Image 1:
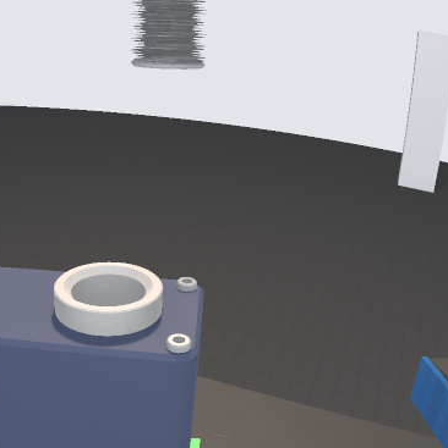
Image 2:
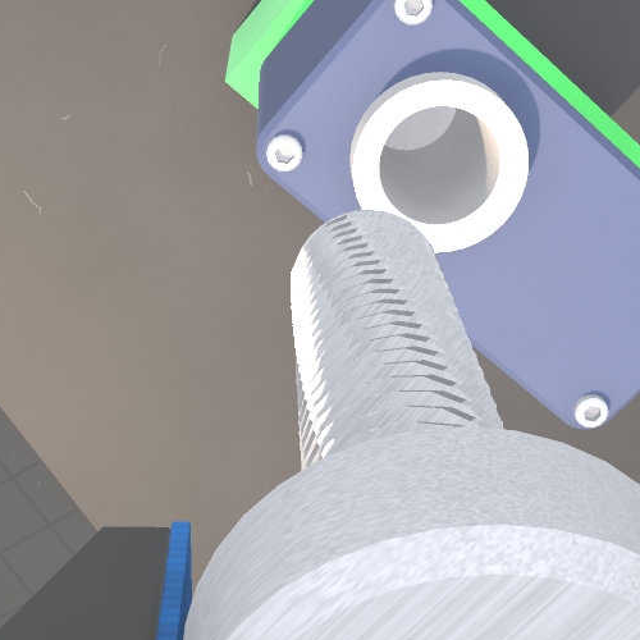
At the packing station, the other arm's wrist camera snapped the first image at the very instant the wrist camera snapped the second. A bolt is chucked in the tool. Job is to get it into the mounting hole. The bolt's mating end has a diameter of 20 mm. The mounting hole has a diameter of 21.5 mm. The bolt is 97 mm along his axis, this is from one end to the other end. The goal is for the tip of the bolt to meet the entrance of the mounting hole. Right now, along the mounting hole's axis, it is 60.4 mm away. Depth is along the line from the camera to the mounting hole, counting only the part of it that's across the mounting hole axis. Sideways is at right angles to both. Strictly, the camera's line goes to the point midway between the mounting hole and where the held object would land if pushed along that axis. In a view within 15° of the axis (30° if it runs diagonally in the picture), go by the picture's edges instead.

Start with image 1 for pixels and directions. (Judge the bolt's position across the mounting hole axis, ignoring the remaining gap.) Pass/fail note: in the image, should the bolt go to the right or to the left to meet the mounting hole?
To the left

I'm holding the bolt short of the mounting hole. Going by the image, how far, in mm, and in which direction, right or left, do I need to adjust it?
15.4 mm, left
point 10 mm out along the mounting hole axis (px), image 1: x=107, y=252

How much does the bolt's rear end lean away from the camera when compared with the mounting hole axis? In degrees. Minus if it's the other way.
0

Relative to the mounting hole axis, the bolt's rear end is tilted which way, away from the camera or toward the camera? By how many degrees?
0°
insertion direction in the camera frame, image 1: [-0.02, 0.88, 0.47]
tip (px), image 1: x=168, y=66
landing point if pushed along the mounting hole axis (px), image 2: x=341, y=163
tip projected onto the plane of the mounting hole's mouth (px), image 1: x=161, y=272
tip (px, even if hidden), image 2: x=365, y=278
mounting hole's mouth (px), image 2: x=440, y=169

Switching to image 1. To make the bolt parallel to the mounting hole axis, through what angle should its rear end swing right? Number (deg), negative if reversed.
0

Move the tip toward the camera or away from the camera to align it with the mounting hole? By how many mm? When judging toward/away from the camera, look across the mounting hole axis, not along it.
toward, 8.6 mm

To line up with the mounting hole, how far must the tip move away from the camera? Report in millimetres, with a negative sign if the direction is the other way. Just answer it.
-8.6
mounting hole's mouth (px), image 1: x=108, y=284
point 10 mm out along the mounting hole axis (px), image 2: x=448, y=184
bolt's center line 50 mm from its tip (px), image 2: x=402, y=454
